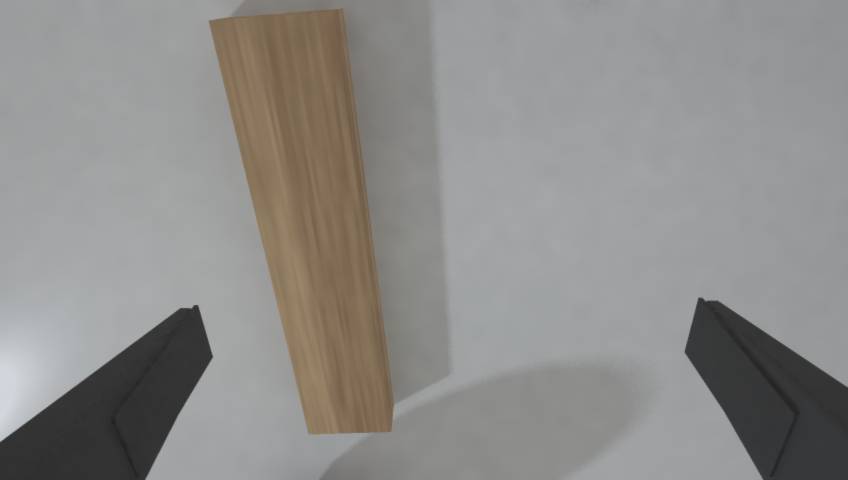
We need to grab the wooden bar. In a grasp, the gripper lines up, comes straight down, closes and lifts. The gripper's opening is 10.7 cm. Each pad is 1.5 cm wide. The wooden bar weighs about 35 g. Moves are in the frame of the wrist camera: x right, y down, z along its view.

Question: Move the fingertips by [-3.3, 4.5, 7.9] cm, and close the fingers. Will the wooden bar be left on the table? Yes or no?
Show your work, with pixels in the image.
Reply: Open fingertips: [209, 411] and [490, 409]
Their height above the table: 0.6 cm
Way in: clear.
The fingers overlap it by 0.8 cm from their tips.
Width at the pads: 3.0 cm
Once gripped, the pads press on it head-on.
Weight: about 35 g
Center of mass: [322, 257], 6.7 cm horizontally from the middle of where it's gripped
The pads can hold that.
Answer: No
